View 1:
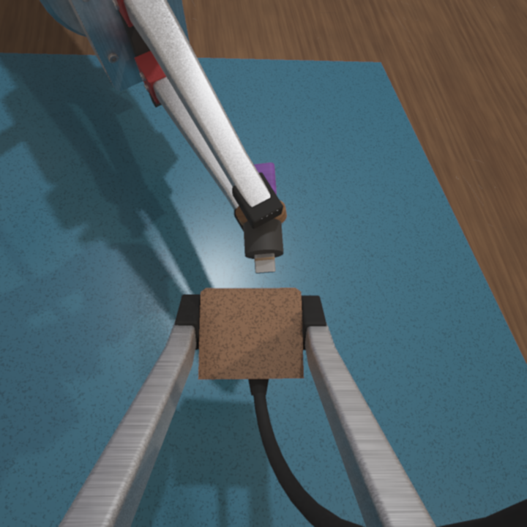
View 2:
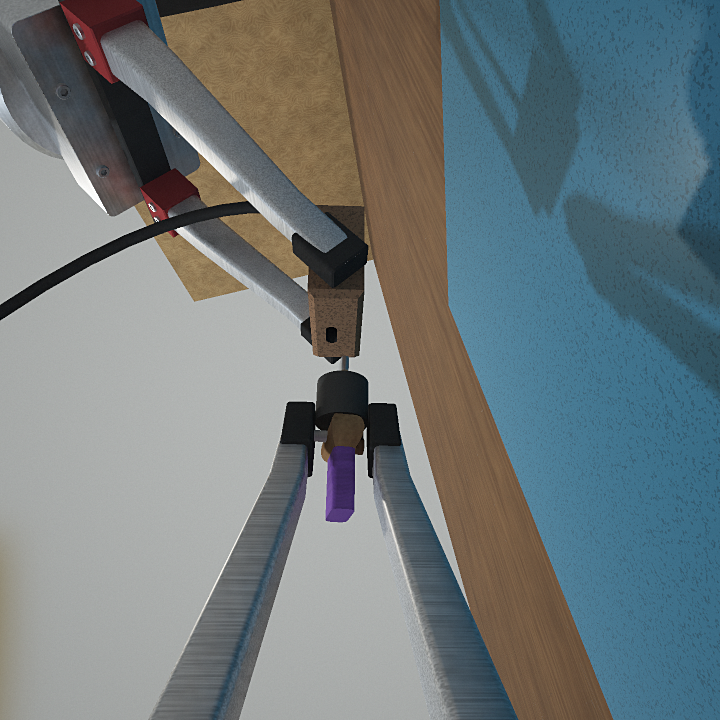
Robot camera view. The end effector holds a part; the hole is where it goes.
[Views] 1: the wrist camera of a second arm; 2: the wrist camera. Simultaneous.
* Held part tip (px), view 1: (265, 272)
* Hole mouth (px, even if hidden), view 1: (258, 289)
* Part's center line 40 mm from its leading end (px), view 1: (259, 180)
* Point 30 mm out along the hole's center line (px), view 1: (257, 216)
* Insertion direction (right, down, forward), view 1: [0.01, 0.97, -0.23]
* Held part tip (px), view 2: (343, 362)
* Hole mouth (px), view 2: (331, 335)
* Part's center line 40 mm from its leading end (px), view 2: (340, 492)
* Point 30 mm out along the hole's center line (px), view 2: (328, 427)
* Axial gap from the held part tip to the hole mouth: 7.7 mm
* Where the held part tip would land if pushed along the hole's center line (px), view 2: (343, 340)
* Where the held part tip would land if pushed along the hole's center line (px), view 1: (265, 291)
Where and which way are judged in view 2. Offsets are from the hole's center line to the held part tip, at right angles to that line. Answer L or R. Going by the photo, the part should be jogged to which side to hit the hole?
L
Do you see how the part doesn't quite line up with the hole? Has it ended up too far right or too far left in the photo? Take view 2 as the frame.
It's ended up too far right.
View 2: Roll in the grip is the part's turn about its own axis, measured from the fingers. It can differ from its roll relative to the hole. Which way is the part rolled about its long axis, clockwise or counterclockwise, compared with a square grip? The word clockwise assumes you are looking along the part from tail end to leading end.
Clockwise
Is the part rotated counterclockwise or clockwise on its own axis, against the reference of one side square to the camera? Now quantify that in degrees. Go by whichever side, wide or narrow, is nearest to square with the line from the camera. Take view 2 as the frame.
Clockwise, 9.6 degrees
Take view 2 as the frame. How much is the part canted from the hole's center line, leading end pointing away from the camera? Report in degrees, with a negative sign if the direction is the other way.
2.9
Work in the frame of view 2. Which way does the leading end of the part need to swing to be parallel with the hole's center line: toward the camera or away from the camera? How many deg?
Toward, 2.9 degrees
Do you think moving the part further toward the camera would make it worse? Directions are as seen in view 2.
No
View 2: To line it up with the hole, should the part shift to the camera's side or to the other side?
the camera's side
